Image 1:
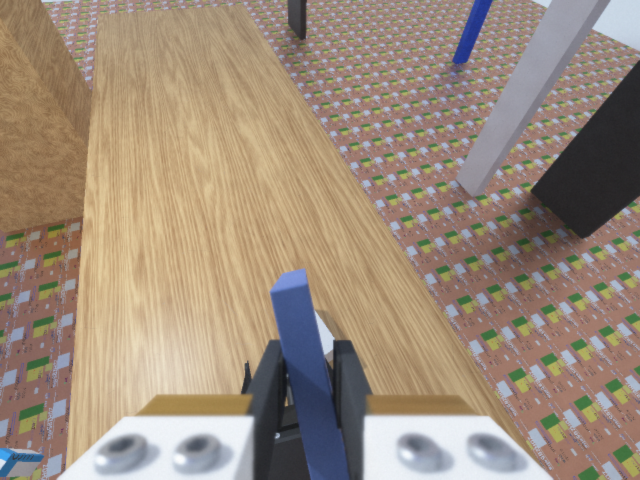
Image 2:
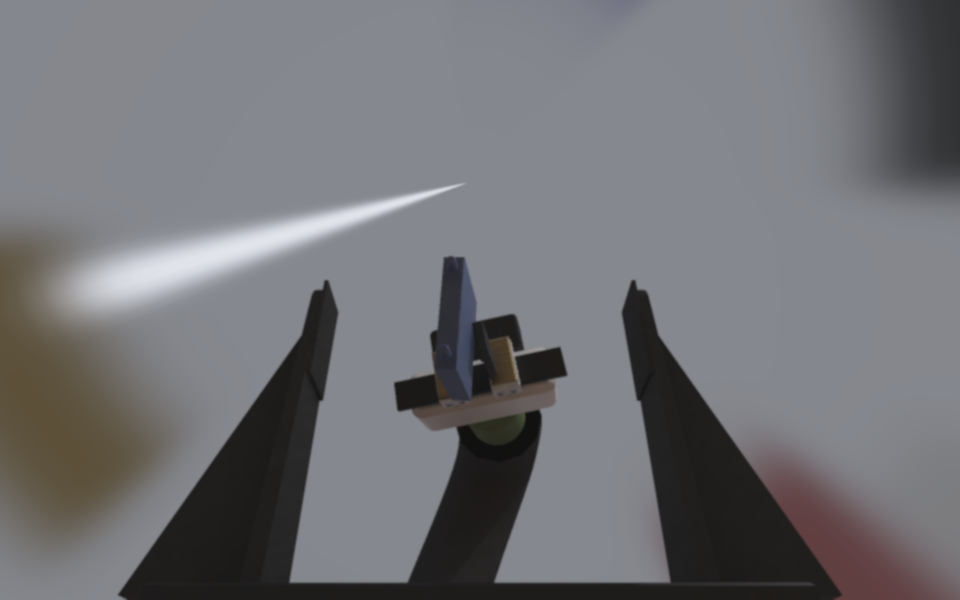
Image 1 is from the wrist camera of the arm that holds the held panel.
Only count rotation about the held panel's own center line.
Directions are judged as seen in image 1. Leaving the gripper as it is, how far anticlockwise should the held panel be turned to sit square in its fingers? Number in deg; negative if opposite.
-13

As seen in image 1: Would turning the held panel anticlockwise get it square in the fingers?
no

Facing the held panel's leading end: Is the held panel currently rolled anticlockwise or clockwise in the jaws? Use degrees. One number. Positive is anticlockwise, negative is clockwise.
-13

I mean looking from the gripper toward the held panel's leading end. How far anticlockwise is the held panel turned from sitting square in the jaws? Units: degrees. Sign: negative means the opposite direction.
13
